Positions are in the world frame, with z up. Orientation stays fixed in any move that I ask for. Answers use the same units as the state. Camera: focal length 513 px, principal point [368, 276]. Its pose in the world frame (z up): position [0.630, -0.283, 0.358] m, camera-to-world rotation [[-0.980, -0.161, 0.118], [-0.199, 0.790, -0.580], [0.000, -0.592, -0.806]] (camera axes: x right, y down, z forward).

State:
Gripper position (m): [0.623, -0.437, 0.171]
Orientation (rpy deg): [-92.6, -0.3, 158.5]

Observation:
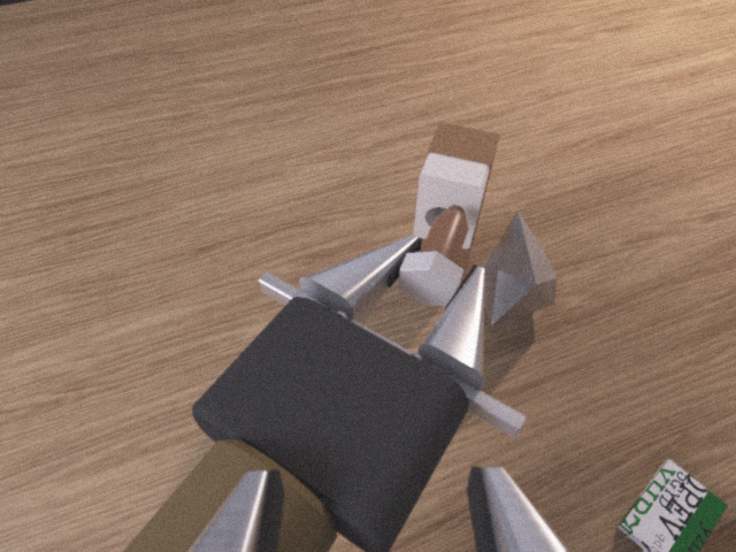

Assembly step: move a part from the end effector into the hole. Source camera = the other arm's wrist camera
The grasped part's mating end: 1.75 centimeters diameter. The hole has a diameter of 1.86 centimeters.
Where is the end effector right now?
[0.623, -0.437, 0.171]
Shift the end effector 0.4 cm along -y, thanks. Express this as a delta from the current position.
[0.000, -0.004, 0.000]
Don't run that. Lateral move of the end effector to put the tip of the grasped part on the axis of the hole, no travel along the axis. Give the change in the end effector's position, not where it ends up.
[0.007, -0.001, -0.017]
